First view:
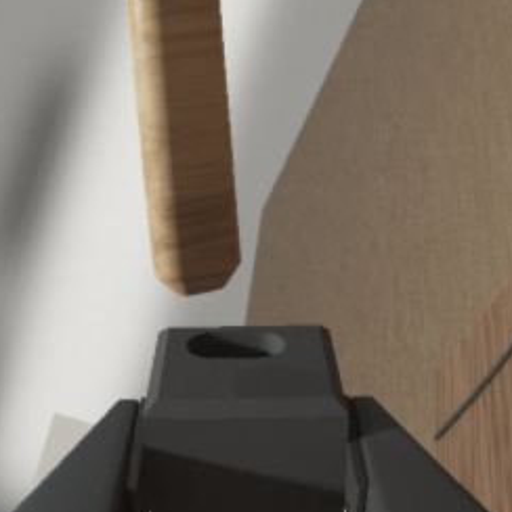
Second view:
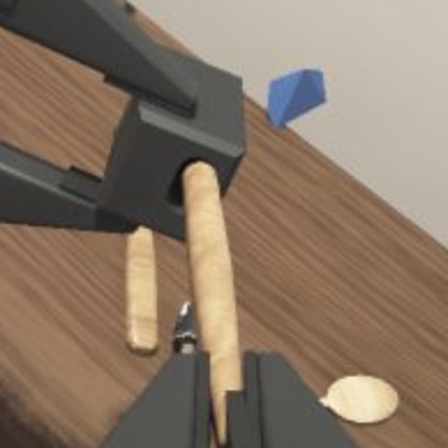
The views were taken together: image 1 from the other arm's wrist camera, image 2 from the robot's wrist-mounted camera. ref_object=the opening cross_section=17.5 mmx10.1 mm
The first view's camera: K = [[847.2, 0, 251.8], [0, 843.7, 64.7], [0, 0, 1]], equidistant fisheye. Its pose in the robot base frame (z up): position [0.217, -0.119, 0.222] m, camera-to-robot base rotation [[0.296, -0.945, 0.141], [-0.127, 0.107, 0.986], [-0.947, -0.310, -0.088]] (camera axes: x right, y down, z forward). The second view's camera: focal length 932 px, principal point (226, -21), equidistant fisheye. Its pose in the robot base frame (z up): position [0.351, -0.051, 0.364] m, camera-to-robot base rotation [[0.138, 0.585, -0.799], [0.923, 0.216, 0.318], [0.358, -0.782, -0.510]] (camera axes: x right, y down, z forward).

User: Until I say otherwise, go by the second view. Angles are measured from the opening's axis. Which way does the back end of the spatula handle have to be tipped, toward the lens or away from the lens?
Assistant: Away from the lens
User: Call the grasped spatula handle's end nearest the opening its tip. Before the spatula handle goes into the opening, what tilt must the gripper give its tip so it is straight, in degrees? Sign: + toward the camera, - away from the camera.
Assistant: +2.5°
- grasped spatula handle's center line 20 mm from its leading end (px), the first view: (189, 177)
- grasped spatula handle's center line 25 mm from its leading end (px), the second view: (204, 229)
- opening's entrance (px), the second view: (190, 186)
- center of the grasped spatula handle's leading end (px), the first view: (199, 288)
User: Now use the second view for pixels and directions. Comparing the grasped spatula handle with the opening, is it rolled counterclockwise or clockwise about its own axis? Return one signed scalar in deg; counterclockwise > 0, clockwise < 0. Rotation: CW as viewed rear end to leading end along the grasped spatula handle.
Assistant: 24.1
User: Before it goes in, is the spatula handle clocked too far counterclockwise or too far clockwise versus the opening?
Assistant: counterclockwise
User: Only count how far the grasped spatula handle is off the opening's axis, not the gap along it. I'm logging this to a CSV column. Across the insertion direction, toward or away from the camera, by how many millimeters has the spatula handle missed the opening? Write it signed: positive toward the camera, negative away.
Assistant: 5.5
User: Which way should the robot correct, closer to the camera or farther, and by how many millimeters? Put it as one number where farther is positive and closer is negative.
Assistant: +5.5 mm
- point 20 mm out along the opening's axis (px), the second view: (188, 221)
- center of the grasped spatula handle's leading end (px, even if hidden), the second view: (199, 185)
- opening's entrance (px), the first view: (235, 344)
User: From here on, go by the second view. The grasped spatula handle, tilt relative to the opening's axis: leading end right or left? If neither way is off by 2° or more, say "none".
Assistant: left
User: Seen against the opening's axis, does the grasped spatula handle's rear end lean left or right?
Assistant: right
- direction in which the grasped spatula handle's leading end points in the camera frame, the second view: [-0.07, -0.18, 0.98]
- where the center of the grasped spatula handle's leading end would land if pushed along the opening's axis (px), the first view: (201, 344)
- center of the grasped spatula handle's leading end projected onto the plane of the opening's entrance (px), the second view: (200, 167)
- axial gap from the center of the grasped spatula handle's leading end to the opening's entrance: 11.0 mm
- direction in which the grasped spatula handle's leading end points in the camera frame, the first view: [0.07, 0.99, 0.11]
